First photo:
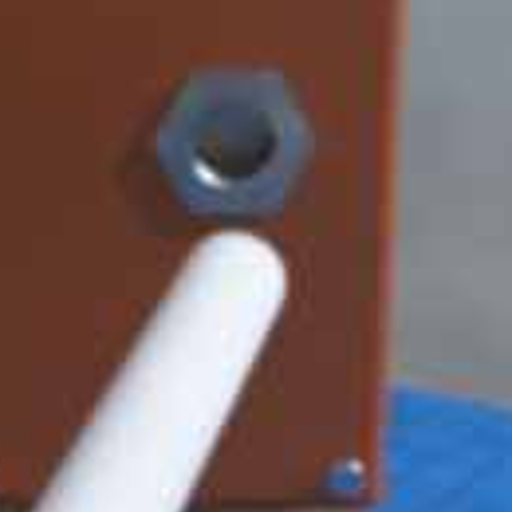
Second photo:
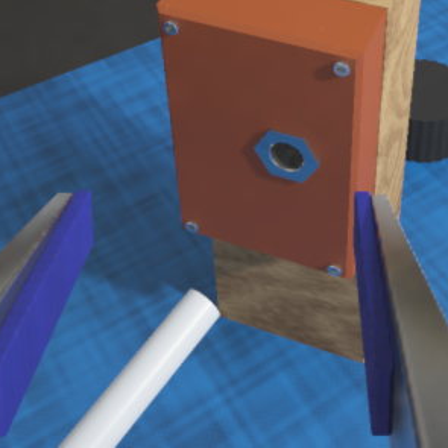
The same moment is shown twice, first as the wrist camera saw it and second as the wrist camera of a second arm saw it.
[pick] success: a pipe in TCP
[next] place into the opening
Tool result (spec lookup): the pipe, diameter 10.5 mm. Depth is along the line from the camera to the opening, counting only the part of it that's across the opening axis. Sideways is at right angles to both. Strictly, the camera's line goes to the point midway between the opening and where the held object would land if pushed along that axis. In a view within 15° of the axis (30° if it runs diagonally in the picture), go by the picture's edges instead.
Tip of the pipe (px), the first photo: (235, 278)
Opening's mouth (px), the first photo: (234, 142)
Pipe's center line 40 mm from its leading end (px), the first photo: (124, 483)
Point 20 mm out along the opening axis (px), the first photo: (242, 172)
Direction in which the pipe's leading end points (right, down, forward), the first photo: [0.26, -0.42, 0.87]
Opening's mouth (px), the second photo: (286, 157)
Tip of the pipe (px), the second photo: (204, 302)
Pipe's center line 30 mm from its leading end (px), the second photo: (125, 399)
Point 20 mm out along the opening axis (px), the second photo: (260, 203)
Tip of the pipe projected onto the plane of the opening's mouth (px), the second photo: (279, 165)
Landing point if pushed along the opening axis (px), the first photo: (216, 176)
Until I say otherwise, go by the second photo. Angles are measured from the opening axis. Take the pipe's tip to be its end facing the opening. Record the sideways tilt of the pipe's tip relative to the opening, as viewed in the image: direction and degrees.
Right, 11.0°
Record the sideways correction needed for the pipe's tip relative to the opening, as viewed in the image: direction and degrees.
Left, 11.0°
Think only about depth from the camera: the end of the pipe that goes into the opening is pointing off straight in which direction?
Toward the camera
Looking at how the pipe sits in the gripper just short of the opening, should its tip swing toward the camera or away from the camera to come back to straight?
Its tip should swing 16.9° away from the camera.
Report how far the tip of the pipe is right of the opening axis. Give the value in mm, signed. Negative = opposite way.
-1
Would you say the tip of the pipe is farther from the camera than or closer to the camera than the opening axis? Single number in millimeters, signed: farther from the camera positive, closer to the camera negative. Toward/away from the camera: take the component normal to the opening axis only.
5
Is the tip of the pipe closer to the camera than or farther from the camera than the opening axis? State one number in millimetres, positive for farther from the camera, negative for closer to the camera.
5
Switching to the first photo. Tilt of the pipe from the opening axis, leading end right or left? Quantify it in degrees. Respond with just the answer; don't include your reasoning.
Right, 16.3 degrees
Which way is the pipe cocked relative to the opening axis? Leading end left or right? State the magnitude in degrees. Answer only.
Right, 16.3 degrees
